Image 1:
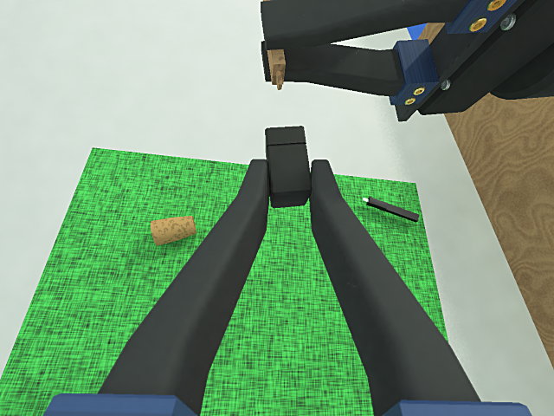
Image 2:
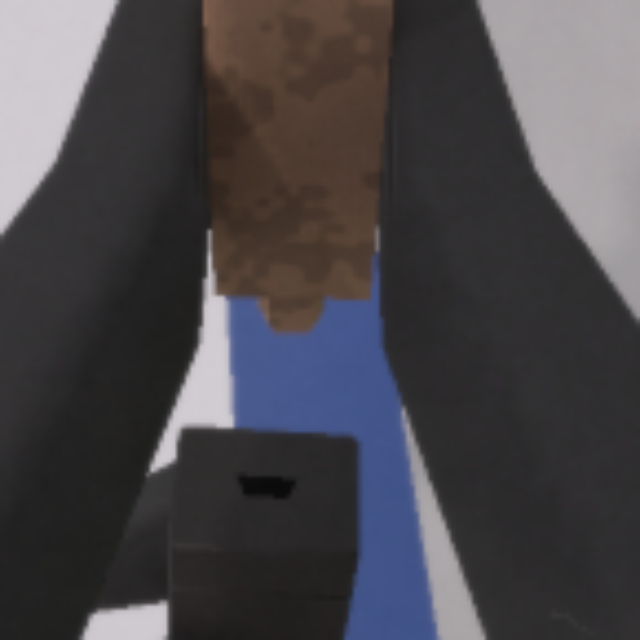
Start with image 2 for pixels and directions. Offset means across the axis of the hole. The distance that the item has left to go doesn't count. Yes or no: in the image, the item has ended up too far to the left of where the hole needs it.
No

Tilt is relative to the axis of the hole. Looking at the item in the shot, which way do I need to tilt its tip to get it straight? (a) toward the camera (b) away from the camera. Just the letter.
b

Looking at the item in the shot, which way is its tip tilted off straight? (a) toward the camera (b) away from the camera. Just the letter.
a

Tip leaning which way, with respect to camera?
Toward the camera.

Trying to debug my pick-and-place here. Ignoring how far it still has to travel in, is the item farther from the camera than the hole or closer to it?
Closer

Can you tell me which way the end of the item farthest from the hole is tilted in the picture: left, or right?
Left

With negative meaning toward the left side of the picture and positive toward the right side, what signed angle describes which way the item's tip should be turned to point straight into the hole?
-3°

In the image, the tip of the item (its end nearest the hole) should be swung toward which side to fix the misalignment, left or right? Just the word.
left
